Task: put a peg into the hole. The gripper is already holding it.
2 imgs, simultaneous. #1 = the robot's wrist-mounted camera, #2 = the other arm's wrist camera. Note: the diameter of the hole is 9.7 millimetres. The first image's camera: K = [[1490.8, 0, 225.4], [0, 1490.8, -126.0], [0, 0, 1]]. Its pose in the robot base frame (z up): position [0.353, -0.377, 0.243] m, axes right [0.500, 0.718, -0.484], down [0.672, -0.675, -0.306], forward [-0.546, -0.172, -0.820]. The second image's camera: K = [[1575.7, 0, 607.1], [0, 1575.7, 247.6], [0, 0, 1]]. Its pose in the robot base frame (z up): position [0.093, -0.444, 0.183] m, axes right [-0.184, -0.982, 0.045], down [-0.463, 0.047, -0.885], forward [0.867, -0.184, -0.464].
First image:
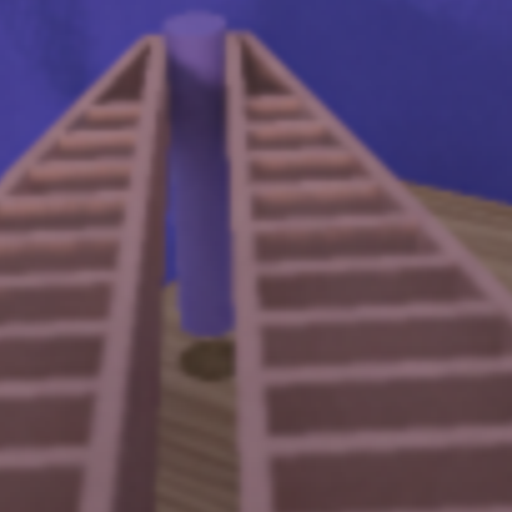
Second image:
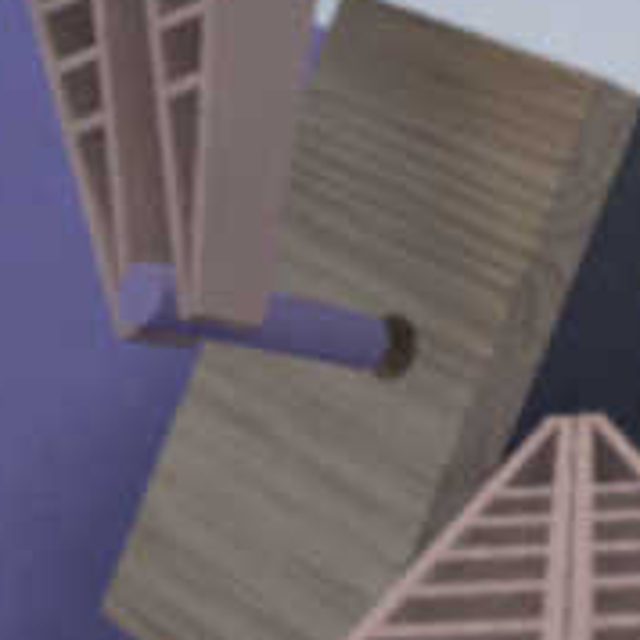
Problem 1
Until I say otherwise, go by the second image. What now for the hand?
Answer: It's lined up and straight, so guide it straight in.
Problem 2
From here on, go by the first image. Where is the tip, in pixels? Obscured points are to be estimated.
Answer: [210, 320]
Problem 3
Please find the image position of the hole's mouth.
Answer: [214, 359]
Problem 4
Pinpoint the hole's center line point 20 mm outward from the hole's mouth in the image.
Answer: [206, 220]
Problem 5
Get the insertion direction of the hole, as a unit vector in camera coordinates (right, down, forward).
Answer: [0.05, 0.97, 0.24]
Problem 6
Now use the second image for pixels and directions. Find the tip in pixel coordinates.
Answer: [366, 342]
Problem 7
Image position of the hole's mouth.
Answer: [391, 347]
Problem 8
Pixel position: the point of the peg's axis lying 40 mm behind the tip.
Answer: [147, 294]
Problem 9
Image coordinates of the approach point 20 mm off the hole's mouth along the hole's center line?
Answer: [294, 328]
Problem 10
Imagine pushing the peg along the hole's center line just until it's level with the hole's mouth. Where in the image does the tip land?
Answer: [392, 347]
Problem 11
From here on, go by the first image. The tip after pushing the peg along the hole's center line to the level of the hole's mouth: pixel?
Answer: [212, 359]
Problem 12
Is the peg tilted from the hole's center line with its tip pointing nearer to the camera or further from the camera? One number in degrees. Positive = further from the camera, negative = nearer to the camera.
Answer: 1
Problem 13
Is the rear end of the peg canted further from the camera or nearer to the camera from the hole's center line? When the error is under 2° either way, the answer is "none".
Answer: none
